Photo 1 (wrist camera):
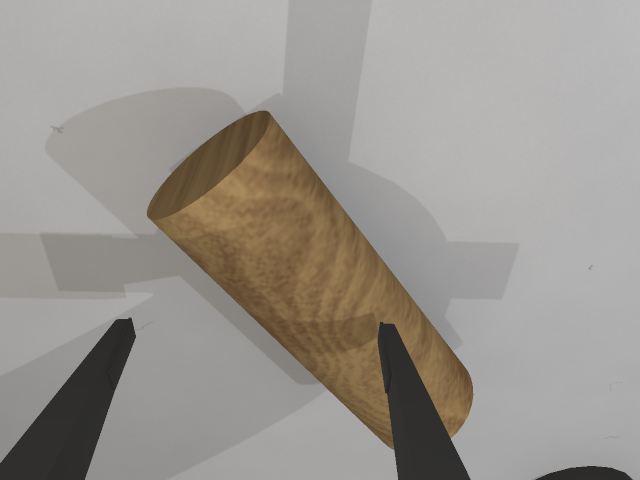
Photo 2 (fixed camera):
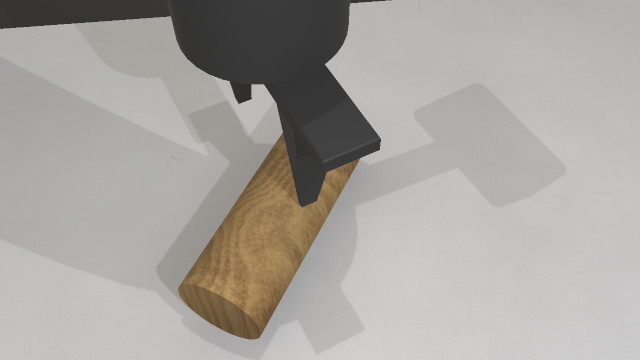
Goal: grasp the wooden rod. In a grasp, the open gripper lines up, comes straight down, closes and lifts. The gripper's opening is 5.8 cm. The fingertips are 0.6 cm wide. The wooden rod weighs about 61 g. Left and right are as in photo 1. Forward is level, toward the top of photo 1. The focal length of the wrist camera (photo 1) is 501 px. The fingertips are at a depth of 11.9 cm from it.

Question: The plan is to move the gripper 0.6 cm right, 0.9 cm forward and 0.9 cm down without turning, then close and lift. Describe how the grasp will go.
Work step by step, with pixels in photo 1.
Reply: Open fingertips: (161, 272) and (400, 277)
Their height above the table: 2.5 cm
Way in: clear.
The fingers overlap it by 1.0 cm from their tips.
They meet a corner or a slope.
That's too steep for friction to hold.
Answer: It slips out of the fingers as they lift.

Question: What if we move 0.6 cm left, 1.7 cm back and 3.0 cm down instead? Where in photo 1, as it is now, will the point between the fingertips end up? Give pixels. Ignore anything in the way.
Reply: (251, 299)

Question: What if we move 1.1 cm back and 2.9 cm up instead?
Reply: (248, 473)
